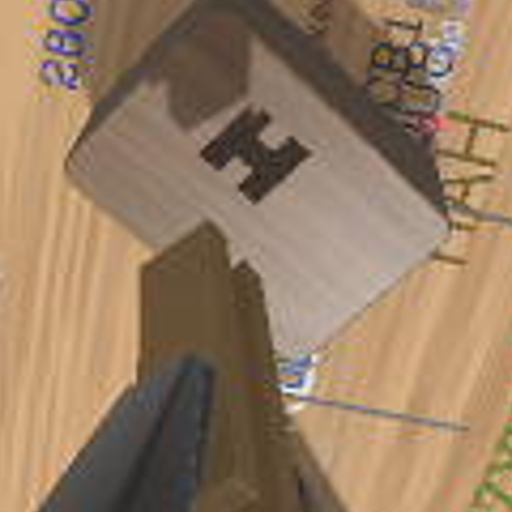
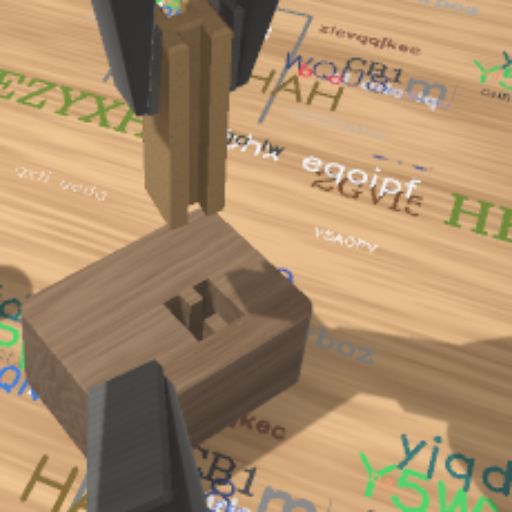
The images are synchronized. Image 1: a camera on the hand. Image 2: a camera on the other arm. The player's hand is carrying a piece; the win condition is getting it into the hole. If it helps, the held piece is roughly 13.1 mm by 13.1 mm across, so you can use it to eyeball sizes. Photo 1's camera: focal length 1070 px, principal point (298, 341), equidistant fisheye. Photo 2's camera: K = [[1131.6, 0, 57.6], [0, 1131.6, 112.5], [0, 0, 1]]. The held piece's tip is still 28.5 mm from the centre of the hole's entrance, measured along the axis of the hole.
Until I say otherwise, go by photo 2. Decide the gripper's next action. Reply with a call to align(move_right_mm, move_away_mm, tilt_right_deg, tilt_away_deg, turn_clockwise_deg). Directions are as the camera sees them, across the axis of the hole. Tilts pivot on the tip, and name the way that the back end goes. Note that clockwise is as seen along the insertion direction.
align(6.5, -6.9, 2, 8, -11)
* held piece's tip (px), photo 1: (200, 269)
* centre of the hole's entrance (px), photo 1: (254, 153)
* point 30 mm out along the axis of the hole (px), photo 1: (241, 234)
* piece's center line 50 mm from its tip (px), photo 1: (219, 497)
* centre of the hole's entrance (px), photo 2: (203, 309)
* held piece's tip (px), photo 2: (184, 201)
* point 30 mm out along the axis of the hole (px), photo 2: (212, 221)
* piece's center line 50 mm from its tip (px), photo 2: (184, 44)
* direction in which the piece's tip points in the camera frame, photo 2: [0.08, 0.66, 0.75]
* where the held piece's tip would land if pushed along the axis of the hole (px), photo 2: (178, 284)
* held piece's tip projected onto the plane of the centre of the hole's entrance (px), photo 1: (217, 190)

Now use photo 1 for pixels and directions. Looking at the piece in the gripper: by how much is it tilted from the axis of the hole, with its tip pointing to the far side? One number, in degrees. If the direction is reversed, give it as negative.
-0.1
